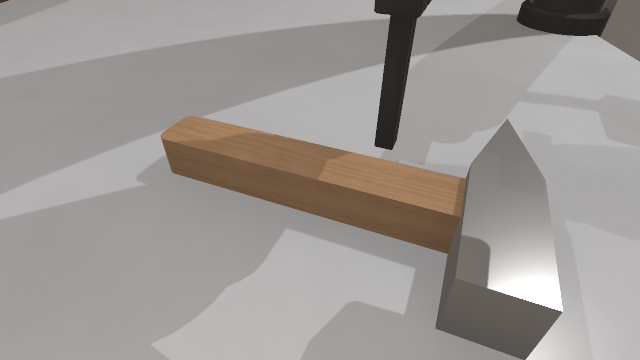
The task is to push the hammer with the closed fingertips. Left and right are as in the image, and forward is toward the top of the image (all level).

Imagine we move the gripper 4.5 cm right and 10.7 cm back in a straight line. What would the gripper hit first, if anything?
The hammer
